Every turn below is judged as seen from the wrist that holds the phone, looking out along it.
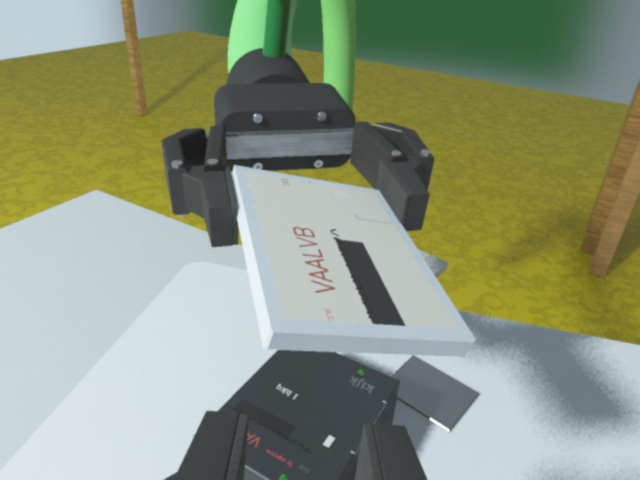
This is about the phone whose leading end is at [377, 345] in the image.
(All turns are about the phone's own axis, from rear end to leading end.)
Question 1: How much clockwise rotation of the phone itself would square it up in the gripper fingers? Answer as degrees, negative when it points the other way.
14
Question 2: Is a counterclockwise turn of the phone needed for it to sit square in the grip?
No
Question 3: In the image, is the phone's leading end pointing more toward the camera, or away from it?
Toward
